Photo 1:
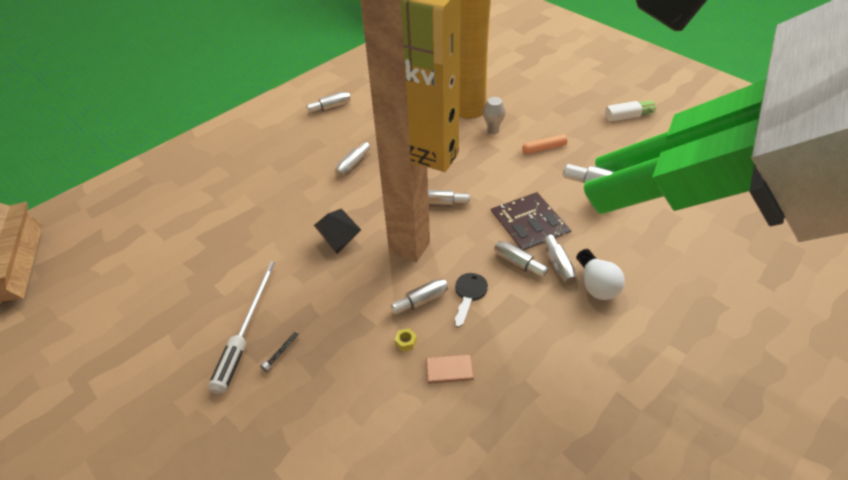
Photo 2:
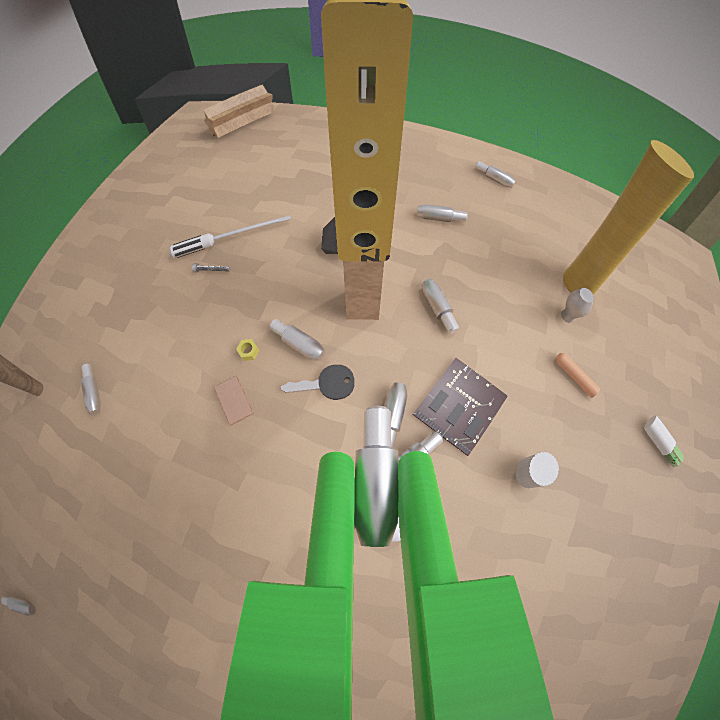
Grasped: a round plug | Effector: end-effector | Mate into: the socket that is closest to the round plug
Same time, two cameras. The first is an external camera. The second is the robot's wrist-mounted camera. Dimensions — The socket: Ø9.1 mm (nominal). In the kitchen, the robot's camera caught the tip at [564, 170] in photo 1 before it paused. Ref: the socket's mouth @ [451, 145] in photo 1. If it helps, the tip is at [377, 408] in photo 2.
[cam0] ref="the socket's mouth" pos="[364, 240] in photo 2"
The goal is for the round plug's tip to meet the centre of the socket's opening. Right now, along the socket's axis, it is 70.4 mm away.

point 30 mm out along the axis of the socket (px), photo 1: [496, 158]
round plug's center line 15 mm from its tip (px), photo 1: [589, 177]
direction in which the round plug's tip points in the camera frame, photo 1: [-0.89, -0.30, 0.34]
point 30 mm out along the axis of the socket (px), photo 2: [364, 301]
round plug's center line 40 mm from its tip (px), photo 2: [375, 536]
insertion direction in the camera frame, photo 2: [0.01, -0.92, 0.39]
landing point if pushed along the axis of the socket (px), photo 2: [375, 237]
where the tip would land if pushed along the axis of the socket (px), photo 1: [454, 139]
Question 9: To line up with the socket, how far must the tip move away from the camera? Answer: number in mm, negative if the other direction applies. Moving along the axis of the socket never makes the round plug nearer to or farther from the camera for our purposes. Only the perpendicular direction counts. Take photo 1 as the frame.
-2.3
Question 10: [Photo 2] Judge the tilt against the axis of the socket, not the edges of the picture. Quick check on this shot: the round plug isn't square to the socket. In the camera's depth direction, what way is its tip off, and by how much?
Away from the camera, 2°
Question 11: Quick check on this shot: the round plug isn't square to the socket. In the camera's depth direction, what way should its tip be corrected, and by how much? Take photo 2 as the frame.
Toward the camera, 2°
